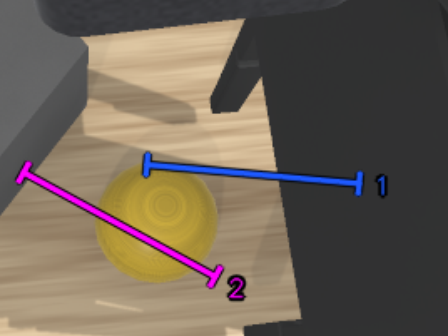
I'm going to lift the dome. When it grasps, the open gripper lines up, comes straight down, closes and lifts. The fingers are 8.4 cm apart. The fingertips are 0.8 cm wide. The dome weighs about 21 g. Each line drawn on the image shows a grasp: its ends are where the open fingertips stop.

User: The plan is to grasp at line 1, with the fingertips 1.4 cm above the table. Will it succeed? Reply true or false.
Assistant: false
